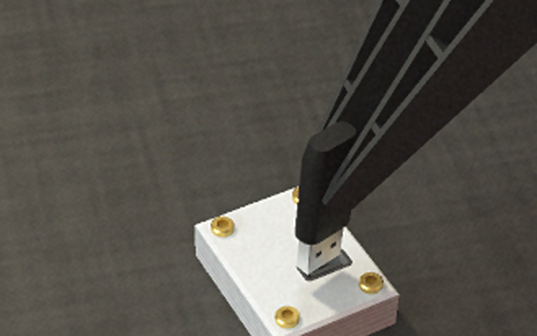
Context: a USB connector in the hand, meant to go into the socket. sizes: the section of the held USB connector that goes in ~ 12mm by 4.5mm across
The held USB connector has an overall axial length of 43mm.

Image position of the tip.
[318, 260]
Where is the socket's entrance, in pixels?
[324, 264]
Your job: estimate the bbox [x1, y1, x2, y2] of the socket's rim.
[299, 250, 349, 278]
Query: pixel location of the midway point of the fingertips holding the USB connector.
[325, 188]
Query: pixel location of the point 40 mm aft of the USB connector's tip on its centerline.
[331, 146]
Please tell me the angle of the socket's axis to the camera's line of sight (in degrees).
42°
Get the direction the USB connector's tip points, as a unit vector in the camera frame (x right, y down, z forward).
[-0.08, 0.72, 0.69]
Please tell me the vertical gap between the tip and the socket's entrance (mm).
7 mm
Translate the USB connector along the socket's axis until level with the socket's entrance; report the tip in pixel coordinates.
[317, 277]
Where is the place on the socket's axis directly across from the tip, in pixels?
[325, 247]
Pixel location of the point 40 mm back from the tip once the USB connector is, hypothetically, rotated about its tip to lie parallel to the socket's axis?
[325, 149]
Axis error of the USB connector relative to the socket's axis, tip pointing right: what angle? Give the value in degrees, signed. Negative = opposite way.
-2
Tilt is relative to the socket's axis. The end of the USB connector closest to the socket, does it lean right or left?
It leans left.
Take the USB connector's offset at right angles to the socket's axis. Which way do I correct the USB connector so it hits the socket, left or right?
right
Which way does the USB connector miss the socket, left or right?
left
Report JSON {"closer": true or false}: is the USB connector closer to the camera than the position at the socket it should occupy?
{"closer": true}
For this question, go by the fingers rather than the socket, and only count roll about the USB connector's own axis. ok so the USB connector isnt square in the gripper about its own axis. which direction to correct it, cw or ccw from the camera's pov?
cw
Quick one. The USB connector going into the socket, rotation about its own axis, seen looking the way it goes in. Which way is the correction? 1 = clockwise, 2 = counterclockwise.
1
